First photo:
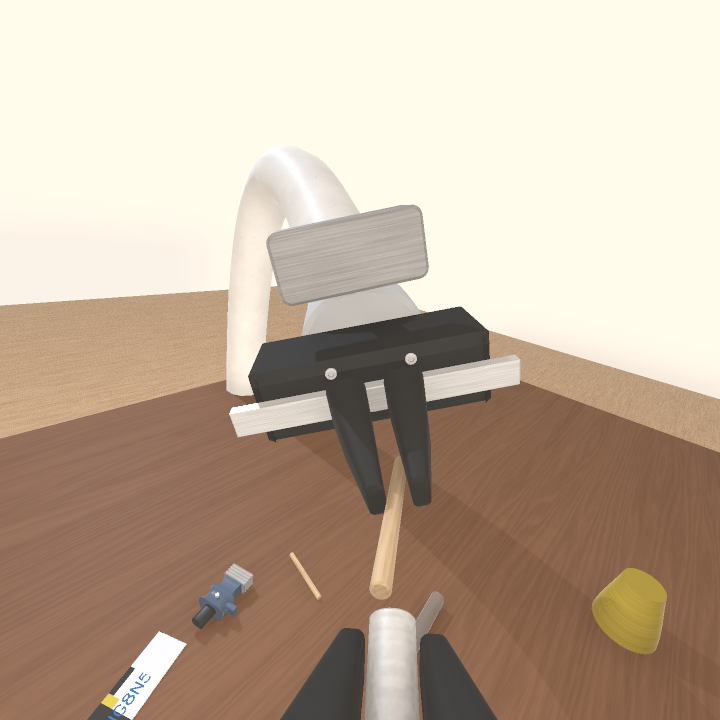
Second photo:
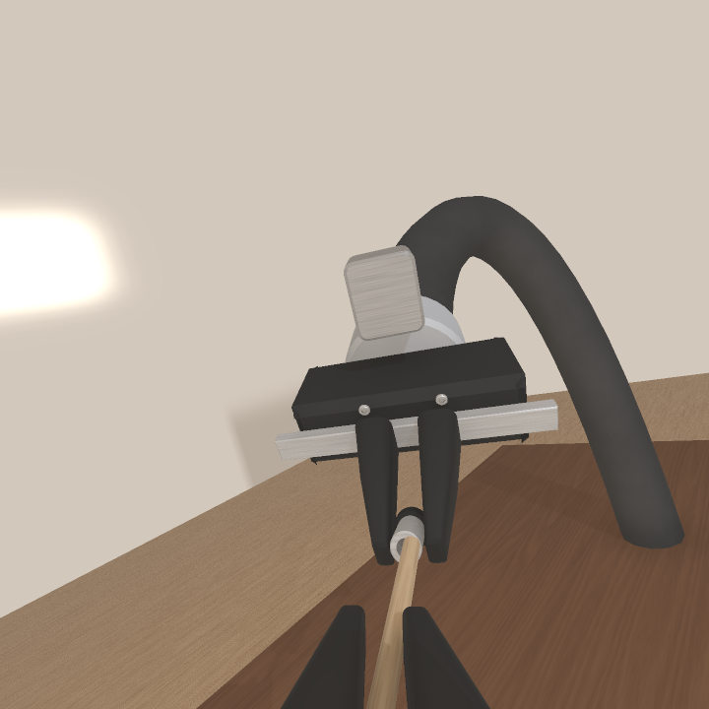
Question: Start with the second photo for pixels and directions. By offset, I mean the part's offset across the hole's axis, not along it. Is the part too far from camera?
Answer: No

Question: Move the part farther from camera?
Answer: Yes

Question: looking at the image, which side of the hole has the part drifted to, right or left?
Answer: right

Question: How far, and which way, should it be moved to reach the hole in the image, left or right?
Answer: 1.3 mm left

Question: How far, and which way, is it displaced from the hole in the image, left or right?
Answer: 1.3 mm right

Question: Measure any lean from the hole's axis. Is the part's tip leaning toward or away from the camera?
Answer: It's leaning toward the camera.

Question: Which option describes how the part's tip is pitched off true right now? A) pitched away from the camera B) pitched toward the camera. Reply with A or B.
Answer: B

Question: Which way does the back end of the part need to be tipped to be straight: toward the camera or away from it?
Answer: The back end needs to be tipped toward the camera.
